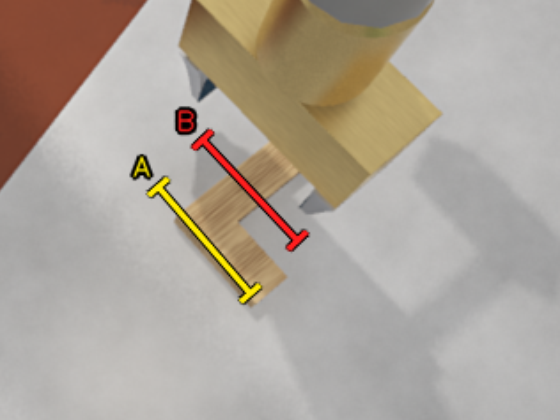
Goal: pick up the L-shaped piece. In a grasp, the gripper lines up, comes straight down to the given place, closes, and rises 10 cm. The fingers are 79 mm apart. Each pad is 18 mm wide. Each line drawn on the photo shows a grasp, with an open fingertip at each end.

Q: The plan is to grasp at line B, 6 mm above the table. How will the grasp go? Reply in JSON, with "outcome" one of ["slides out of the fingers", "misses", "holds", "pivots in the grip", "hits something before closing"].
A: {"outcome": "holds"}
